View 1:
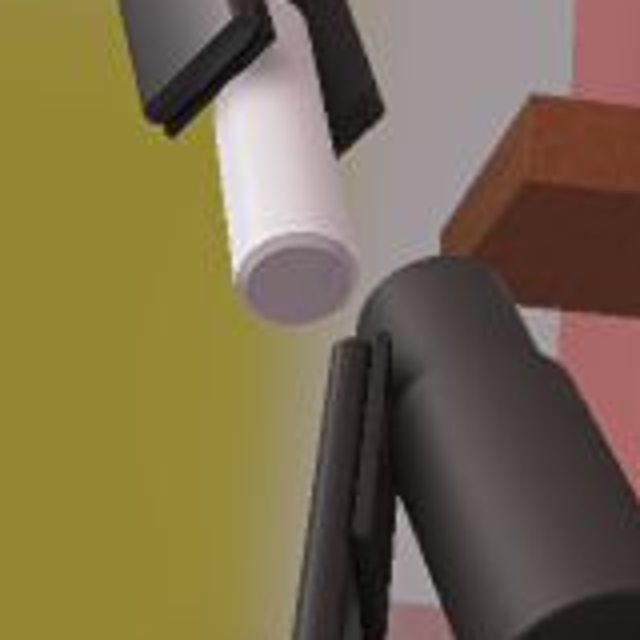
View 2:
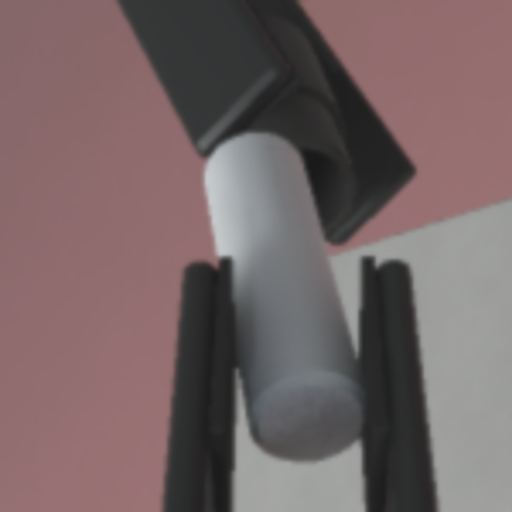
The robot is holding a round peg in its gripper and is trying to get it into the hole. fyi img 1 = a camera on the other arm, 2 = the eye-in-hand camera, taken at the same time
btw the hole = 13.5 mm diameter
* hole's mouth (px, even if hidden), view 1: (433, 320)
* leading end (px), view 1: (298, 286)
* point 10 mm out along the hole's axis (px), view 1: (408, 266)
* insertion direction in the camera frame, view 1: [0.30, 0.61, -0.73]
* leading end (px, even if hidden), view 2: (253, 171)
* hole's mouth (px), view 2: (300, 192)
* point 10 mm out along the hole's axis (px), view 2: (311, 223)
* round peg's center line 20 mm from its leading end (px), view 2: (273, 260)
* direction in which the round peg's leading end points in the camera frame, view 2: [-0.13, -0.61, 0.78]
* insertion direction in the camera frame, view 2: [-0.12, -0.50, 0.86]
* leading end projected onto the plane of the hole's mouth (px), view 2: (244, 138)
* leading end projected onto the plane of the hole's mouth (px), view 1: (320, 346)

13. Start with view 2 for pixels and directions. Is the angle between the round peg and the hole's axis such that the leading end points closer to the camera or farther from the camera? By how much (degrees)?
8° closer

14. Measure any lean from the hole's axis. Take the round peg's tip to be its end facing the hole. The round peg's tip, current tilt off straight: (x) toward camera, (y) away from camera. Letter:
x

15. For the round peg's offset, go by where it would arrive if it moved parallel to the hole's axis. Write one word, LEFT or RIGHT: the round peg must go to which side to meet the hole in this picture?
RIGHT

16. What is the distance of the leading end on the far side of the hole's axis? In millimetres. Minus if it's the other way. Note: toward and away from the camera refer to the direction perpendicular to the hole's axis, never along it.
-10.5

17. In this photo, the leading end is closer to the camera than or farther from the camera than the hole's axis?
closer
